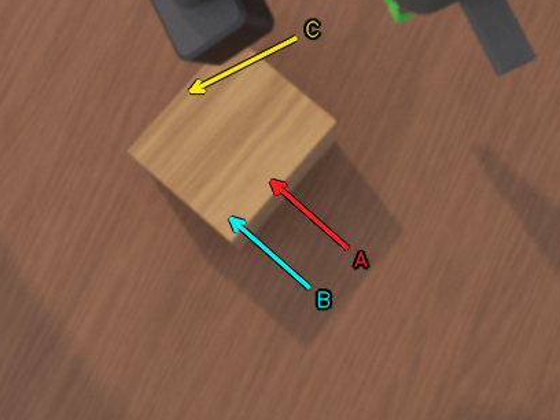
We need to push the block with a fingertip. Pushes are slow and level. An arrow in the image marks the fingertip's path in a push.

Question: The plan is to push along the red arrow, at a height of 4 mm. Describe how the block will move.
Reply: It slides along with almost no turn.
